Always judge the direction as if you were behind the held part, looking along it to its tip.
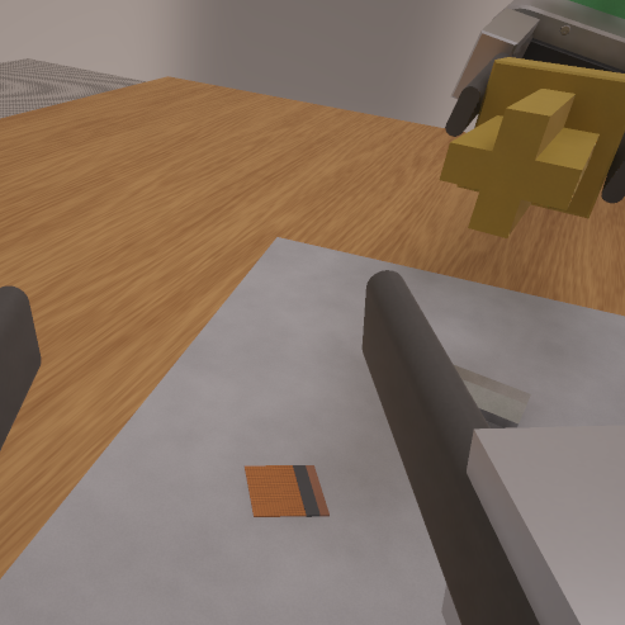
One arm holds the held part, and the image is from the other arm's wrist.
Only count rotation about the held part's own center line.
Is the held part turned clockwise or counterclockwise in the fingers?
clockwise
